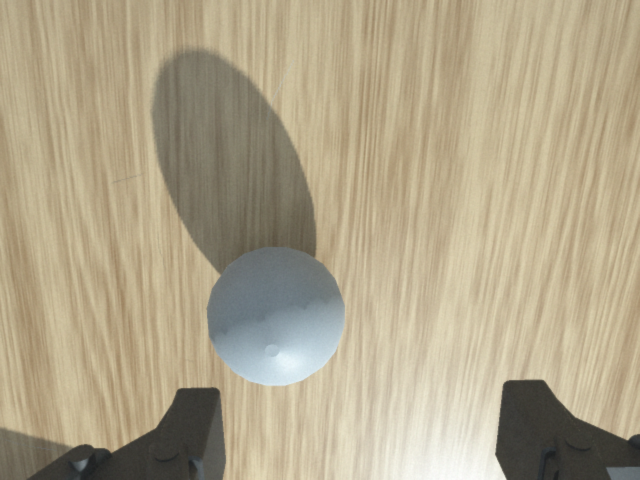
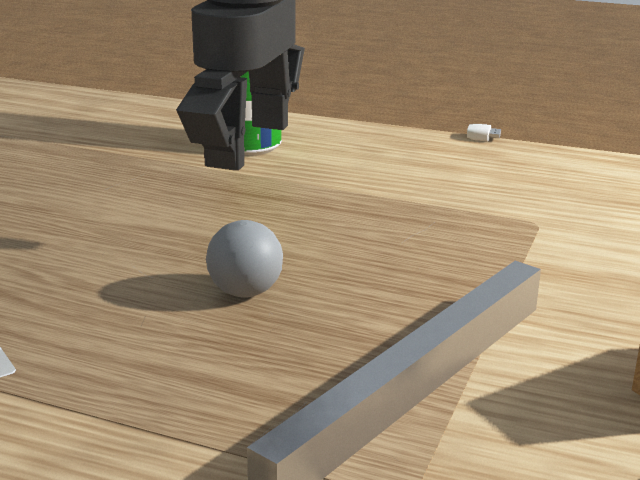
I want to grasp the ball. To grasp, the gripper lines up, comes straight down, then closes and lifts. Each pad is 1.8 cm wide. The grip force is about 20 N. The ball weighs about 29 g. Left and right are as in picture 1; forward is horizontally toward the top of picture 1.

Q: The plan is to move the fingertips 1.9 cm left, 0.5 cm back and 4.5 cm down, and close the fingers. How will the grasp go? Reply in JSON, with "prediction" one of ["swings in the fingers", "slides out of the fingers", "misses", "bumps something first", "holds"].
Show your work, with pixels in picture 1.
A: Open fingertips: (183, 344) and (386, 340)
Their height above the table: 4.1 cm
Way in: clear.
The fingers overlap it by 0.5 cm from their tips.
They meet a corner or a slope.
That's too steep for friction to hold.
Answer: {"prediction": "slides out of the fingers"}
